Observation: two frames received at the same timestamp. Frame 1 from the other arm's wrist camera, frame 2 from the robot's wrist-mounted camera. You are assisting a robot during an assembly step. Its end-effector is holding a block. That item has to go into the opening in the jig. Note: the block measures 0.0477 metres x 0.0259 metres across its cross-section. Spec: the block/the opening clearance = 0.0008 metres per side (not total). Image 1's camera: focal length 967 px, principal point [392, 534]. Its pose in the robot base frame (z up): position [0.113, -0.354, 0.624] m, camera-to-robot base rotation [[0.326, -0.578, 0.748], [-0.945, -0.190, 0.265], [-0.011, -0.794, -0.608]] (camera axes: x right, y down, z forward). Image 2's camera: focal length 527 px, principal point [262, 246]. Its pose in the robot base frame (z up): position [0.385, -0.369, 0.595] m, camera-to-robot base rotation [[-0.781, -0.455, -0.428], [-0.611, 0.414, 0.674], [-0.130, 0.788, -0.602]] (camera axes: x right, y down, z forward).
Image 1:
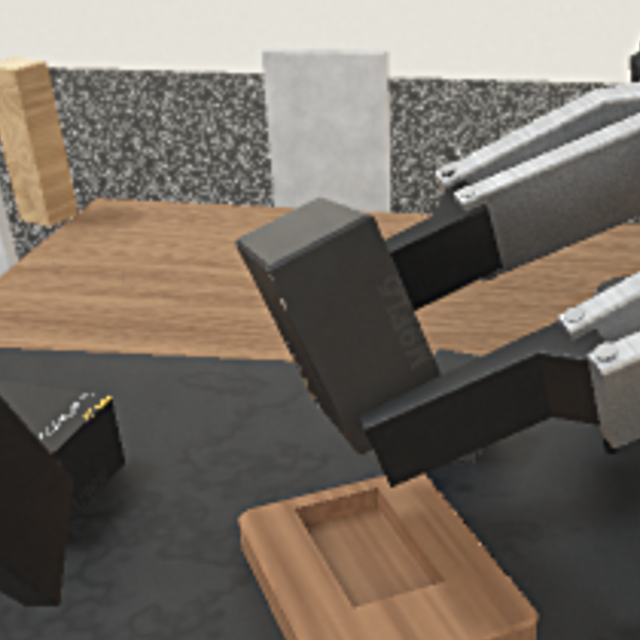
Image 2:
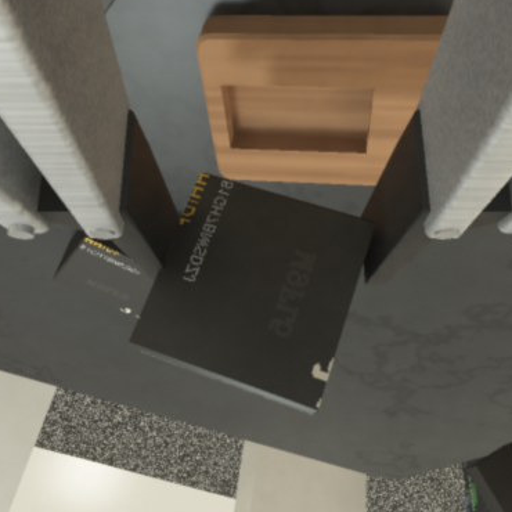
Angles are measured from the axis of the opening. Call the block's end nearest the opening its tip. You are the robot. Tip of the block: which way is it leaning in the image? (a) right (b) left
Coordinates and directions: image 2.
a
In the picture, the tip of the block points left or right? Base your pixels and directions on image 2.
right
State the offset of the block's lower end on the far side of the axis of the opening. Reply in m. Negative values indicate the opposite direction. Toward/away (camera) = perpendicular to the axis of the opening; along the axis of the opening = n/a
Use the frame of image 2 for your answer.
-0.0045
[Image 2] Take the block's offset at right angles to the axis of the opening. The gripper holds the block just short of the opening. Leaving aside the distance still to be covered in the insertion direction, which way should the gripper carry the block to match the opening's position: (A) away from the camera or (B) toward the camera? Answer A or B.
A
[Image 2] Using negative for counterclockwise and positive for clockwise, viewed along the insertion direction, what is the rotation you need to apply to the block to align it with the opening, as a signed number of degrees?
-3°
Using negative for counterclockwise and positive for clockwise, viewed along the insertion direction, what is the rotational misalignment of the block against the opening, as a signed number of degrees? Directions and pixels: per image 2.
+3°
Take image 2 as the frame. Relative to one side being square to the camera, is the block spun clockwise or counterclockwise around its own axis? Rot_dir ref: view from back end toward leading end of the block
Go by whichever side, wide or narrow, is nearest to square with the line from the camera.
counterclockwise
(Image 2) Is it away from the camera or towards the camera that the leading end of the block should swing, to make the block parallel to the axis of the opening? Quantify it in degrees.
20° away
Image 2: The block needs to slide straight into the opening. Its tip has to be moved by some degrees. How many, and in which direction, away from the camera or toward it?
20 degrees, away from the camera.
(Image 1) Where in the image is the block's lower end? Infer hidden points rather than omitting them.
[379, 404]
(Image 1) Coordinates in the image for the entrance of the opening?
[366, 543]
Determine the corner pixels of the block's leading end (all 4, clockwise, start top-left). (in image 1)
[319, 402], [393, 362], [449, 406], [362, 454]
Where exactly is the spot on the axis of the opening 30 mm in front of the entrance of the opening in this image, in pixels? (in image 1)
[363, 455]
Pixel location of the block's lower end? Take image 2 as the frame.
[288, 213]
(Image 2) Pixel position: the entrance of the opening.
[296, 120]
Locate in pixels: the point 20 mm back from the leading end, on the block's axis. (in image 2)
[264, 278]
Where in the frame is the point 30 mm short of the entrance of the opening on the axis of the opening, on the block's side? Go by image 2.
[287, 184]
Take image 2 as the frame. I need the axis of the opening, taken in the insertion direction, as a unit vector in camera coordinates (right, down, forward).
[0.13, -0.79, 0.60]
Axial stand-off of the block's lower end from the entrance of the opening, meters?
0.0456 m
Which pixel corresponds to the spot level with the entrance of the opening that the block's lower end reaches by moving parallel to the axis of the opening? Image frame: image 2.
[302, 110]
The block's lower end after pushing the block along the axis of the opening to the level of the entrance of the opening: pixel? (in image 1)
[382, 543]
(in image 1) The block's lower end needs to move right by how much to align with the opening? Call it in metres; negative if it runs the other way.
-0.0047
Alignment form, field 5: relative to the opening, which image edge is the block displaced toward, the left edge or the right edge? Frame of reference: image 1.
Right edge
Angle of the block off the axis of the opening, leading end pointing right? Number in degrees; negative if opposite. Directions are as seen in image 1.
22
